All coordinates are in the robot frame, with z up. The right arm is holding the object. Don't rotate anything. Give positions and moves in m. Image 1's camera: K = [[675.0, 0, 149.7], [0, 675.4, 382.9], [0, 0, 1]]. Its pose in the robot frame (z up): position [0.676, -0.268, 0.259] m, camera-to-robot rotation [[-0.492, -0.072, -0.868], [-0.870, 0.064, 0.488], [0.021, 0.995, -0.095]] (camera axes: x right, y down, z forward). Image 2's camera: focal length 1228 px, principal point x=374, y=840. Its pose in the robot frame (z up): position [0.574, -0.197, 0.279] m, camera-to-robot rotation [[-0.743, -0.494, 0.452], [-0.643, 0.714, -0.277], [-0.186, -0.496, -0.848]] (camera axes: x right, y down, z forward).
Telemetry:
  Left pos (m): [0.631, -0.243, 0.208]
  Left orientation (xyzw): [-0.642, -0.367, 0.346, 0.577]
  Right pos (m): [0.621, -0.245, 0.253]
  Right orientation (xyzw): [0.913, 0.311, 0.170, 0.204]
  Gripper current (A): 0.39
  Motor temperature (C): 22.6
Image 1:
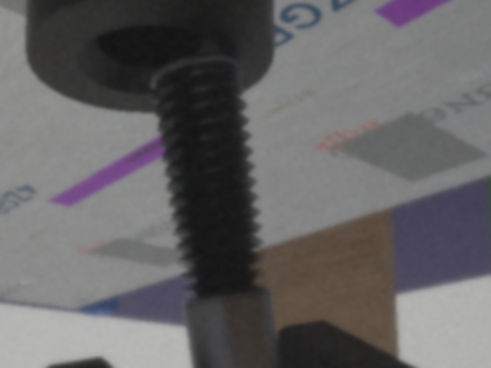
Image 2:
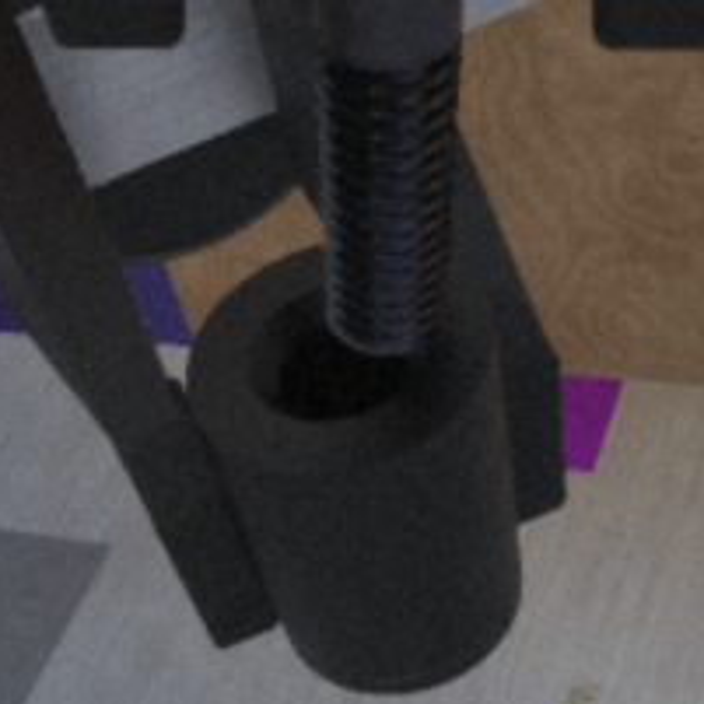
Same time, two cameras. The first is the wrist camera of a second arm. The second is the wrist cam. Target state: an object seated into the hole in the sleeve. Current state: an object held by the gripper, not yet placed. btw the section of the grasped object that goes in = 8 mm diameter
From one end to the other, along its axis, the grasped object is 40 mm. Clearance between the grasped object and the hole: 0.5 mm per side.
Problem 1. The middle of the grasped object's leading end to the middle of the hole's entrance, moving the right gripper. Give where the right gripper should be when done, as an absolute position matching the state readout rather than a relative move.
[0.623, -0.242, 0.252]
